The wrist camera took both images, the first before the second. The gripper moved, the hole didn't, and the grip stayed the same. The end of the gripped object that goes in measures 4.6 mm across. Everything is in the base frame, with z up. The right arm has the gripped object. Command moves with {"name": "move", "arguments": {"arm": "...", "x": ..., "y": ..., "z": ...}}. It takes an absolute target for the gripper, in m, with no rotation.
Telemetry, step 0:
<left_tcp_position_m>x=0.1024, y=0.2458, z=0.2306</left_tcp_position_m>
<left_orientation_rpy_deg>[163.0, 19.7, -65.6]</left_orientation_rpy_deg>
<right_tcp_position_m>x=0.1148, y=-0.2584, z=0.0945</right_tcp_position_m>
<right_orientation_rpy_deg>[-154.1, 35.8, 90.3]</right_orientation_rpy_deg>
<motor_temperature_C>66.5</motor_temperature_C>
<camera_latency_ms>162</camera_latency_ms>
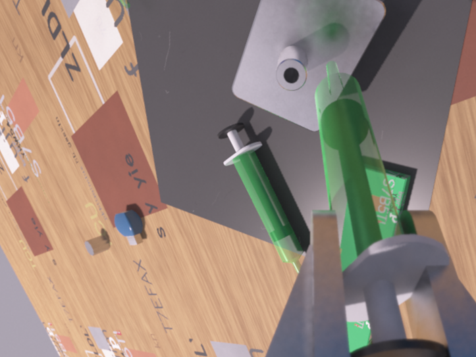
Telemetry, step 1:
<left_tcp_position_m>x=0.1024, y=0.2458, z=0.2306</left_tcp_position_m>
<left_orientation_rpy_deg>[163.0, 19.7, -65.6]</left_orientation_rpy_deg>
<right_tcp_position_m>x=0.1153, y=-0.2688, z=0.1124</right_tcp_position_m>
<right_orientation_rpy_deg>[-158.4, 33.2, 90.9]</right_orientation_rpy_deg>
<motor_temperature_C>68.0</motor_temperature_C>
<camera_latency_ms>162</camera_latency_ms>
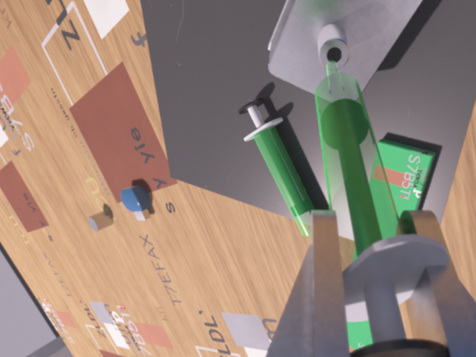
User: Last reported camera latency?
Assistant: 162 ms
